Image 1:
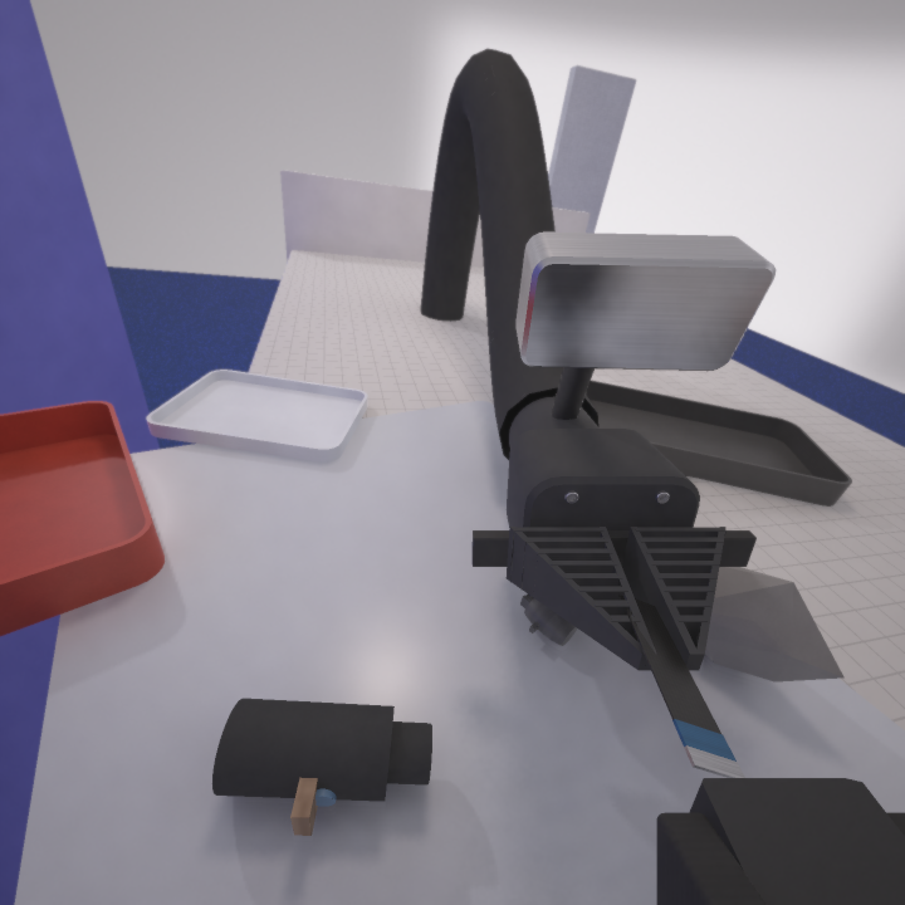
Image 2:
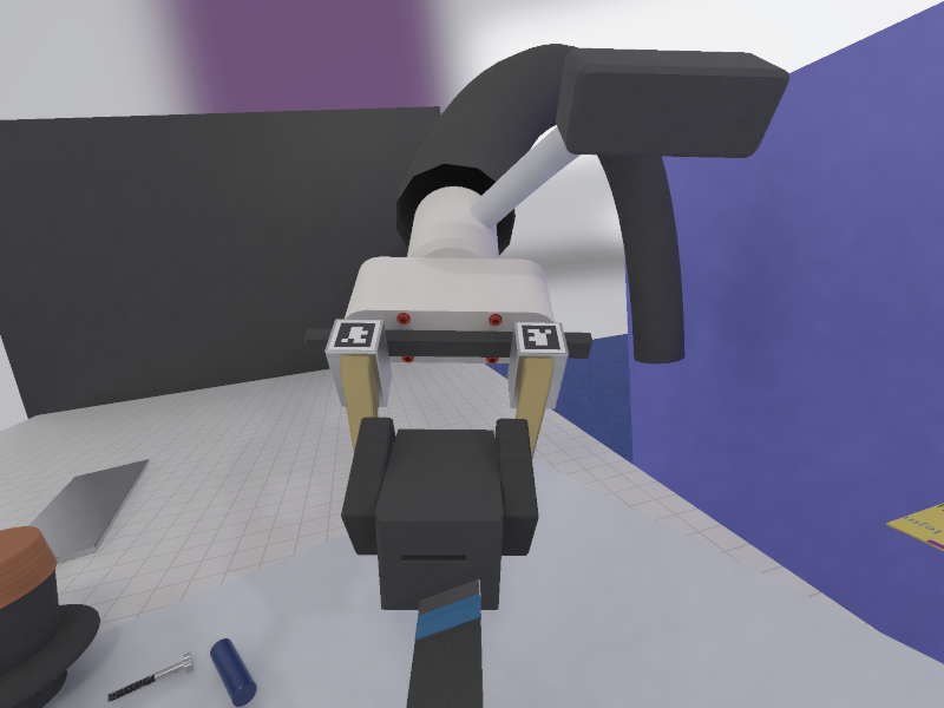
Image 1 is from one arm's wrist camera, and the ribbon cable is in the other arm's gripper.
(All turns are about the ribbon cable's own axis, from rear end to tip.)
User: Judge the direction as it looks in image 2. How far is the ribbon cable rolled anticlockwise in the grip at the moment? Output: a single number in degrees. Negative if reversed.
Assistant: 26
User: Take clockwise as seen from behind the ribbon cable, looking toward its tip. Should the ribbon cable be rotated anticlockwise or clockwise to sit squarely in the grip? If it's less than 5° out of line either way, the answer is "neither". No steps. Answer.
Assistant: clockwise
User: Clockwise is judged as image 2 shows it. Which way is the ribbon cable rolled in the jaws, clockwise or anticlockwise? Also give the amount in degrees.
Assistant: 26° anticlockwise
